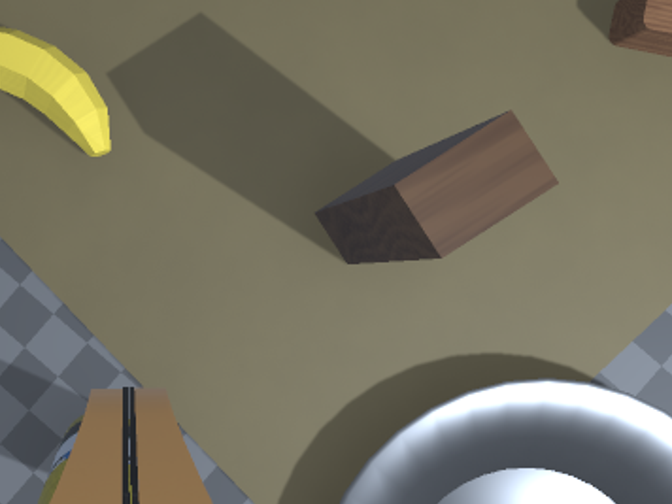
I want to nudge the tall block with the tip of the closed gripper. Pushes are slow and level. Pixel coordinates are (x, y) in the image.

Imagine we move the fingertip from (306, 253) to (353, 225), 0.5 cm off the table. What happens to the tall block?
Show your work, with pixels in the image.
In the image, it goes mostly right.
The center of mass is at (414, 200). Projected to the push's height, it's at (375, 211).
The push's line passes through the center of mass.
Pushing right, through the center of mass, slides it with almost no turn.
Answer: It slides along with almost no turn.
